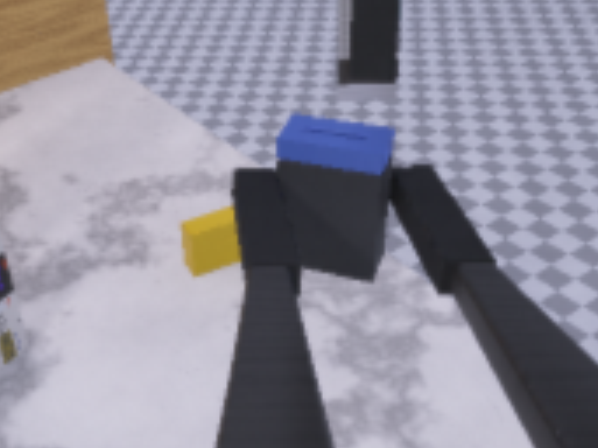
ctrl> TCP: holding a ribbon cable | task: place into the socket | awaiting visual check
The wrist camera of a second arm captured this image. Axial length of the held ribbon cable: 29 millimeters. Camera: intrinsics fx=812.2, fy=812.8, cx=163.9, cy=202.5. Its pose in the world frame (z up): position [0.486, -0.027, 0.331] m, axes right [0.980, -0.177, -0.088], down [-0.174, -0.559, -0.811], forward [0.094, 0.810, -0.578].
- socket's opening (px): (335, 133)
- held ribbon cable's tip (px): (366, 99)
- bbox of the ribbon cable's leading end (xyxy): [337, 98, 396, 101]
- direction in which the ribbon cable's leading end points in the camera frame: [0.13, 0.75, 0.64]
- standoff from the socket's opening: 7 mm
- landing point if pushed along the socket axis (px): (364, 129)

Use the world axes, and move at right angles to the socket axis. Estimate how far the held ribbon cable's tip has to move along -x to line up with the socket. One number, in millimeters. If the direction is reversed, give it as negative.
+6

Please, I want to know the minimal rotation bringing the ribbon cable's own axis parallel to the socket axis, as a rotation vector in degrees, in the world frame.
[-5, 4, 0]

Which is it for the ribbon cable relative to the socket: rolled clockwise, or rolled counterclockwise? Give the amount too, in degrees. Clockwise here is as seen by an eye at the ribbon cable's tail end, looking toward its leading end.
Unclear from this view: probably between 5° counterclockwise and 33° counterclockwise. I'd look again from closer, or from another side.

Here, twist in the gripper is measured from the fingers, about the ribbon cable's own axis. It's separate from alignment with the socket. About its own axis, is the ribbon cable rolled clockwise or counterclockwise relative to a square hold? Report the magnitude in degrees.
Unclear from this view: probably between 7° clockwise and 21° counterclockwise. I'd look again from closer, or from another side.

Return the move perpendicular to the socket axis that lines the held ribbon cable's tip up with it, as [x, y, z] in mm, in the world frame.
[-6.2, 0.7, 0.0]

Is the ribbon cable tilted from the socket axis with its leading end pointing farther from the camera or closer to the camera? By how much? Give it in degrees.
6° farther

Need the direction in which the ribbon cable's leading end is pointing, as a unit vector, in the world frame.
[0.06, 0.08, -1.00]
